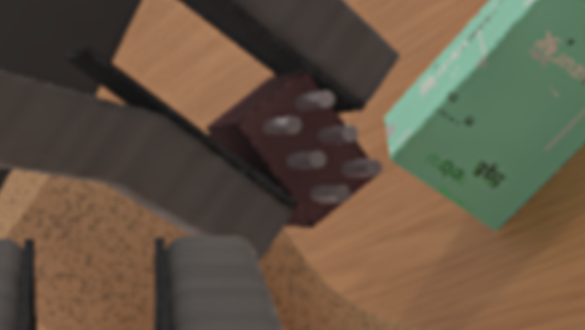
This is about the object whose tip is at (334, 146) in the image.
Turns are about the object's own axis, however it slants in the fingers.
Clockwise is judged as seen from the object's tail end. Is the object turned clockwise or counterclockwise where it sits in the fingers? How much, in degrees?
Counterclockwise, 17 degrees

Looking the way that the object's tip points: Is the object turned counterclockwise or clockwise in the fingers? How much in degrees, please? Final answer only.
Counterclockwise, 17 degrees

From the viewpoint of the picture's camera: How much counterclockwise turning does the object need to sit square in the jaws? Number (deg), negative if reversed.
17

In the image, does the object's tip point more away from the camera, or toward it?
Toward

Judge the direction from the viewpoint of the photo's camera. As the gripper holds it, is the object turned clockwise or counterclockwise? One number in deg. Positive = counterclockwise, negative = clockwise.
-17
